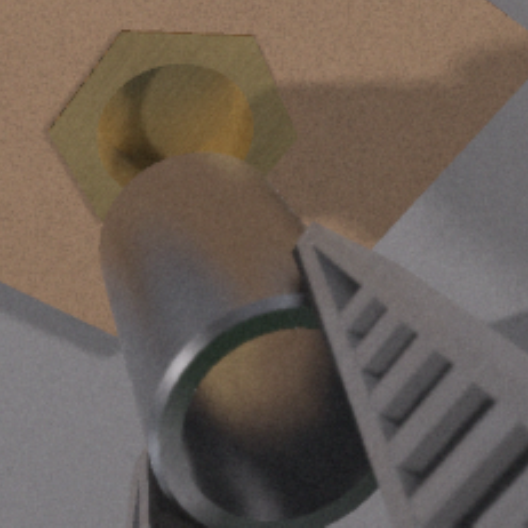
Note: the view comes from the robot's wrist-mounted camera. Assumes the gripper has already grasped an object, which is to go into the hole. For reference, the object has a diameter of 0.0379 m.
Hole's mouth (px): (175, 134)
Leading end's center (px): (195, 243)
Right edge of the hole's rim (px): (251, 111)
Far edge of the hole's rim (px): (195, 197)
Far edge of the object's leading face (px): (222, 324)
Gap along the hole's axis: 43 mm
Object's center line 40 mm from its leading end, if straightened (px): (250, 425)
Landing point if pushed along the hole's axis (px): (159, 127)
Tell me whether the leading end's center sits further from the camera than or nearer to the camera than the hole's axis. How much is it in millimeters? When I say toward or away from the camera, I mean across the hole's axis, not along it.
Nearer, 3 mm
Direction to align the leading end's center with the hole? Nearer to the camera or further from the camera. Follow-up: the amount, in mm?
Further, 3 mm
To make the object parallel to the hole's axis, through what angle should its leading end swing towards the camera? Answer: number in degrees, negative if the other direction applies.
8.3
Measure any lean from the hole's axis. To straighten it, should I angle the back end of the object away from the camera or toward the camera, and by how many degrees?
Away from the camera, 8.3 degrees
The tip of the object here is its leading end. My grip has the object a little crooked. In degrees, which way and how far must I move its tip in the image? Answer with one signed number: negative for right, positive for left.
-5.9°
